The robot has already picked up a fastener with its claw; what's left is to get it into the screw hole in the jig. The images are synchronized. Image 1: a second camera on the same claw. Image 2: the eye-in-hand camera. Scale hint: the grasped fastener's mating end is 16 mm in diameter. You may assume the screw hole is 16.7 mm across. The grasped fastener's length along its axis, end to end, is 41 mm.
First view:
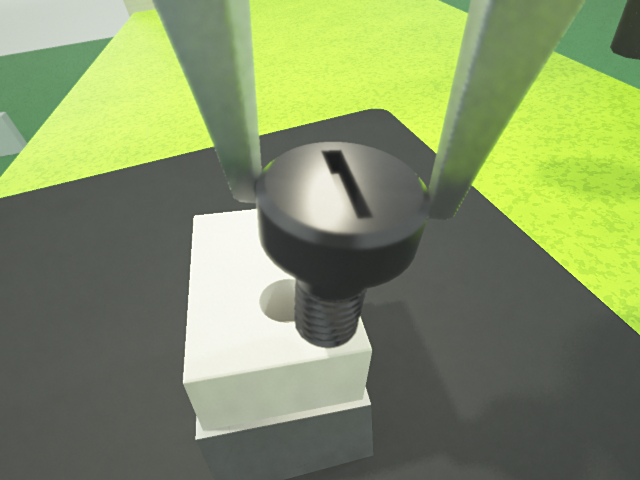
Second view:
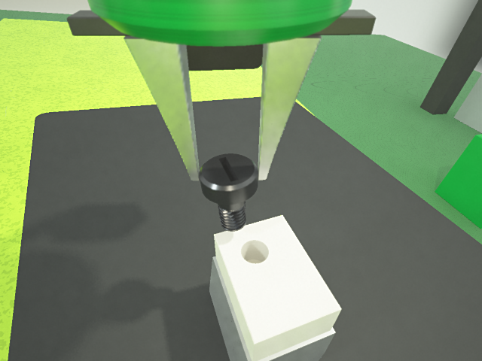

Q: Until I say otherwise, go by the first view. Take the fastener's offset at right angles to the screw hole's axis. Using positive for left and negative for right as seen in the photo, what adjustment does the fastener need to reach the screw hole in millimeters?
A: +10.1 mm
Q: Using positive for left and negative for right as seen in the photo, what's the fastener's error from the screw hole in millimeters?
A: -10.1 mm
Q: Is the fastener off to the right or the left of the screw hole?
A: It's off to the right.
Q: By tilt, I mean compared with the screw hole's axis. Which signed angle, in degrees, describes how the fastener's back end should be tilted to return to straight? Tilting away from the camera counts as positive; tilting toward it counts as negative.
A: +2°
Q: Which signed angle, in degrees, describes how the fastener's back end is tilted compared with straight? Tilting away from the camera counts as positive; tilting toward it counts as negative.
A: -2°
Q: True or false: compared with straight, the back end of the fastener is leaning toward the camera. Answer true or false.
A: true
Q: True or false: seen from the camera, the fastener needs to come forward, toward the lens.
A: False
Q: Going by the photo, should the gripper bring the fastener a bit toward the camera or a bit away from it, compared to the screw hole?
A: A bit away from the camera, 15.9 mm.
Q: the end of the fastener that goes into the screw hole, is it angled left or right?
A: left
